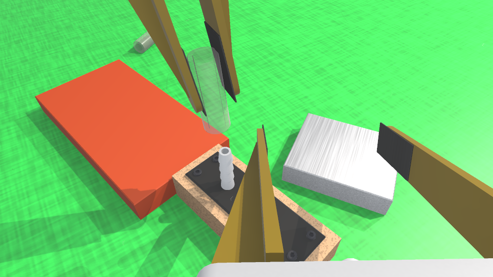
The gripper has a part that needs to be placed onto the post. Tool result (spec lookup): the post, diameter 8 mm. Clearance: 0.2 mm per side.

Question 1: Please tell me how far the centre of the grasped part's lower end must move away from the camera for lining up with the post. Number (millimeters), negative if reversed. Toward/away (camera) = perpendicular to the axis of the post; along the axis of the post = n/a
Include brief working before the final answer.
Lower end at [217, 125], post at [225, 151]
Gap along the axis ≈ 16.1 mm
Pushed straight on, it lands at [219, 147]
Its miss has a component of 4.1 px further from the camera
Scale that way ≈ 1.4 px/mm
Offset = 4.1 / 1.4 = 2.9 mm
Final answer: -2.9
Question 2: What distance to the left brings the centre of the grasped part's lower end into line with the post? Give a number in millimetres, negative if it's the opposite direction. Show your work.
Lower end at [217, 125], post at [225, 151]
Gap along the axis ≈ 16.1 mm
Pushed straight on, it lands at [219, 147]
Its miss has a component of 5.1 px to the left
Scale that way ≈ 1.91 px/mm
Offset = 5.1 / 1.91 = 2.7 mm
Final answer: -2.7
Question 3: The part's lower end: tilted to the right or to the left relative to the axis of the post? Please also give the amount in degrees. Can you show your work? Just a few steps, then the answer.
Lower end at [217, 125]
30 mm back along its center line: [206, 73]
If it were straight, that would be at [212, 74]
The difference has a component of 5.7 px to the left
At about 2.35 px/mm, that's 5.7 / 2.35 = 2.4 mm
Its tail end leans asin(2.4 / 30) = 5° that way, so its lower end points to the right
Final answer: 5° right
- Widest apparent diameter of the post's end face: 12 px
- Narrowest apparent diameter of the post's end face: 9 px
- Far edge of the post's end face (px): [224, 146]
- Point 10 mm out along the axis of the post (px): [223, 137]
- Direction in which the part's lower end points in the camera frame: [0.09, 0.71, 0.70]
